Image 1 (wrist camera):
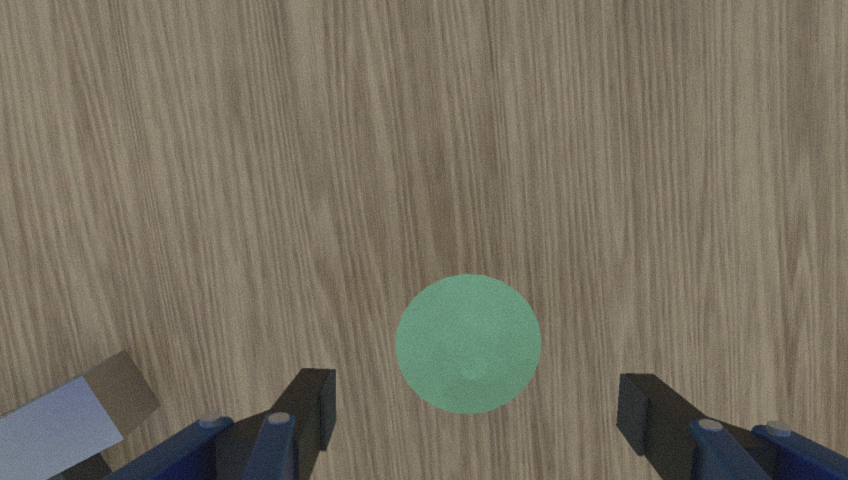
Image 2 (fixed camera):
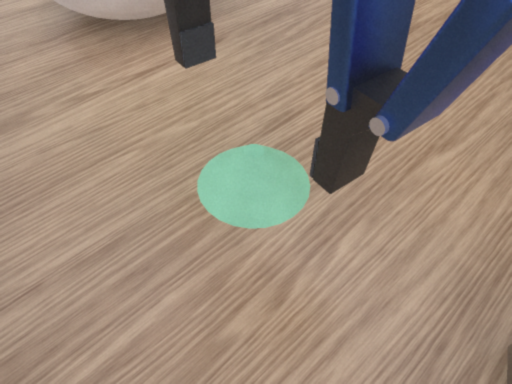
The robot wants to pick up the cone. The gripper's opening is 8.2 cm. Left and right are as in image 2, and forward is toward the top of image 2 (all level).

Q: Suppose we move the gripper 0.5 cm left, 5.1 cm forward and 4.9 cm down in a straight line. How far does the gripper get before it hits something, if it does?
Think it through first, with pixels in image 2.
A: Path of the gripper's tip: (255, 107) to (246, 124)
Height above the table: 4.5 cm to -0.4 cm
After 5.0 cm, a finger hits the cone at (287, 172).
Answer: About 5.0 cm
